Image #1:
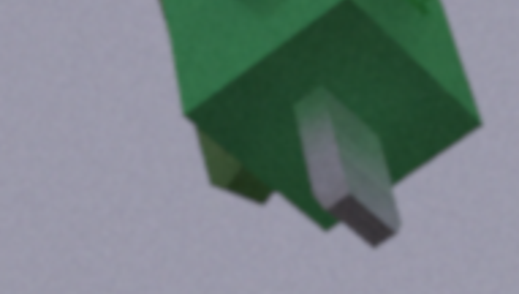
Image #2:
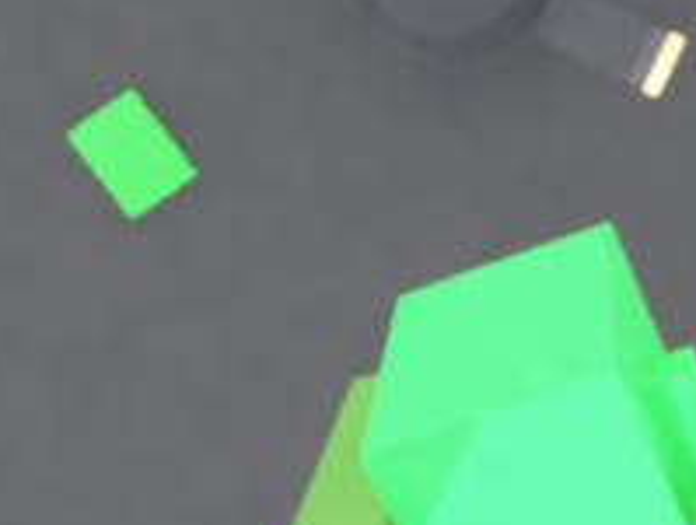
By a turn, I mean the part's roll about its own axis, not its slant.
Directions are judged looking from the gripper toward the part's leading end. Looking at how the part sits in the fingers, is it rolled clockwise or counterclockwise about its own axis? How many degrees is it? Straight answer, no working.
17° counterclockwise

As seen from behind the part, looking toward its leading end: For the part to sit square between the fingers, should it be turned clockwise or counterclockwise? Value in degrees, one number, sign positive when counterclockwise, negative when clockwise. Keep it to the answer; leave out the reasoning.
-17

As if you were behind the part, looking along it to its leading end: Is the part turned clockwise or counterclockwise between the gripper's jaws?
Counterclockwise
